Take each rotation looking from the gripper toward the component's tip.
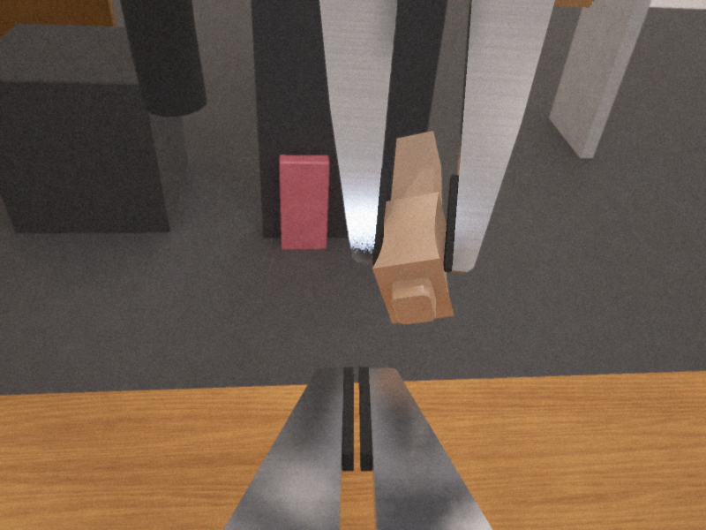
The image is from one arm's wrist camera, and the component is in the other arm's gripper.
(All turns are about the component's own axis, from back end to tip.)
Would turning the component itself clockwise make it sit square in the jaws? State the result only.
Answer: no
